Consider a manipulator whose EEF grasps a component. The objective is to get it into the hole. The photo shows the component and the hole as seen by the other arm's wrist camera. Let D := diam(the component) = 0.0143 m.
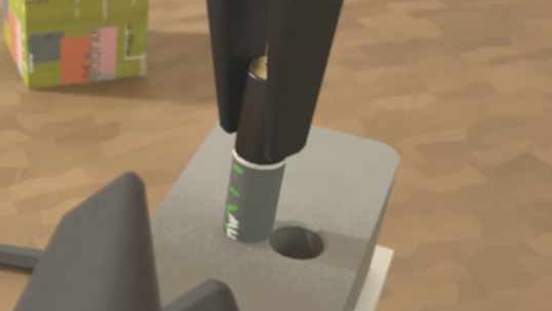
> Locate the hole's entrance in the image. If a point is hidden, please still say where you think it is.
(297, 239)
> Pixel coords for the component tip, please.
(247, 228)
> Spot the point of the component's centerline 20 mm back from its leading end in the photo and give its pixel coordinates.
(257, 169)
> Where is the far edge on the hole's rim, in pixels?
(299, 223)
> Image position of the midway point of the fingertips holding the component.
(261, 140)
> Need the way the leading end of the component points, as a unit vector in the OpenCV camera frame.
[-0.06, 0.76, 0.65]
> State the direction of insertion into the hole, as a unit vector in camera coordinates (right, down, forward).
[-0.04, 0.75, 0.66]
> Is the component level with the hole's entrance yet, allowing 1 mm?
Yes
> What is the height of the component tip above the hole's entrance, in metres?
0.0003
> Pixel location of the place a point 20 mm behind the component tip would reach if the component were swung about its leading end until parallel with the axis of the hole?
(256, 169)
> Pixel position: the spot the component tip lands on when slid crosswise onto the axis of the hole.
(297, 239)
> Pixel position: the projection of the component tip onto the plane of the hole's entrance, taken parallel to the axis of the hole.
(247, 229)
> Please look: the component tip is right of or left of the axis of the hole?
Left
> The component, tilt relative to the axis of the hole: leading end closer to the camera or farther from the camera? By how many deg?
0.8° closer
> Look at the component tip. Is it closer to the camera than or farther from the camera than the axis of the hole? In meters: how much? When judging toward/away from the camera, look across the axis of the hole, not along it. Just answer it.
0.0010 m farther
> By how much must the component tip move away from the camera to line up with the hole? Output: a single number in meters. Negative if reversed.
-0.0010
